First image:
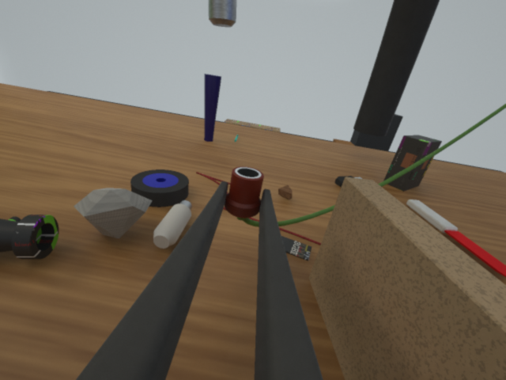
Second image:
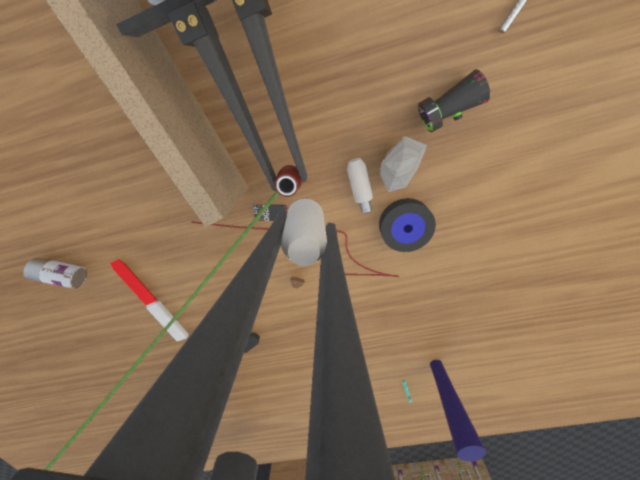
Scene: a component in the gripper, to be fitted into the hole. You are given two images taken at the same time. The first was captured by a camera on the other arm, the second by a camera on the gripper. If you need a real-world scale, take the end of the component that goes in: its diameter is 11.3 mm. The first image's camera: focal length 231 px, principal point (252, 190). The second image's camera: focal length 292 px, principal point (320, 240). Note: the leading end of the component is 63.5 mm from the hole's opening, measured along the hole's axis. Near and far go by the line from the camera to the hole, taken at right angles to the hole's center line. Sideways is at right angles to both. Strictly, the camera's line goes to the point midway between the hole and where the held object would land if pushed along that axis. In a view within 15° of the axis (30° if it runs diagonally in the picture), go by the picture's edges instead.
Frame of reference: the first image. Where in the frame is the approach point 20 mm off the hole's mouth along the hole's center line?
(254, 136)
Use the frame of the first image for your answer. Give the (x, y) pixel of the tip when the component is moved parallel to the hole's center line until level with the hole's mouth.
(209, 166)
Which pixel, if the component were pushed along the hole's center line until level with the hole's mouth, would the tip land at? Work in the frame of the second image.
(313, 176)
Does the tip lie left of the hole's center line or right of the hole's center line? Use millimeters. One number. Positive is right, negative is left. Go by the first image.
-21.2
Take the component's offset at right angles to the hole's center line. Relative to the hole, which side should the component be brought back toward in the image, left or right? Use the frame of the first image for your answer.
Right
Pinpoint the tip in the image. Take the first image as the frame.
(222, 25)
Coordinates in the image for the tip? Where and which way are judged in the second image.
(305, 207)
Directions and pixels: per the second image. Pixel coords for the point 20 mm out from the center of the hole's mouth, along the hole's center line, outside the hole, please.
(282, 194)
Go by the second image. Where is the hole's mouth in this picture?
(286, 185)
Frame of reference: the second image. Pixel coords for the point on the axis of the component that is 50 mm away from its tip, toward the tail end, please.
(304, 247)
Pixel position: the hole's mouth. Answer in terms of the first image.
(248, 172)
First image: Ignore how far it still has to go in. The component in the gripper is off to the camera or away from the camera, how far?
Away from the camera, 1.4 mm.
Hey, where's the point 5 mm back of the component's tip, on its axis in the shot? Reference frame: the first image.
(222, 10)
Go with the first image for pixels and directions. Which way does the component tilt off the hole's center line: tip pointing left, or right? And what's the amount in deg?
Right, 5.3 degrees
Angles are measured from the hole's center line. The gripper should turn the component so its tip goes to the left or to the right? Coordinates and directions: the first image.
So the tip goes to the left.
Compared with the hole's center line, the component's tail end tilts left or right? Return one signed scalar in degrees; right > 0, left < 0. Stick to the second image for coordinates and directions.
2.5
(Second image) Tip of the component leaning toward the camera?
No
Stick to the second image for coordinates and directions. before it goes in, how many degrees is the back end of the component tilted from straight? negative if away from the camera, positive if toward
+5.0°
